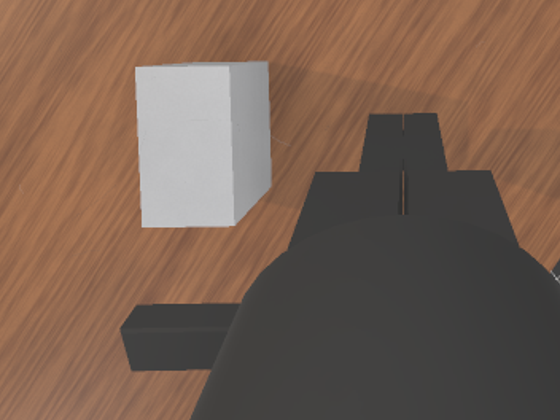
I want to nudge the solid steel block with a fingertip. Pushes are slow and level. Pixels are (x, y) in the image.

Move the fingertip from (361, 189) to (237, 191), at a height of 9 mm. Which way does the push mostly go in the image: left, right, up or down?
left

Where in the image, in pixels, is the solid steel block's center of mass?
(212, 134)

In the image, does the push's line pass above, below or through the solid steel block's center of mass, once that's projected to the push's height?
Below it

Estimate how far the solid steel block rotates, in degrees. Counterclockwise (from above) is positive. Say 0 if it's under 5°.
-38
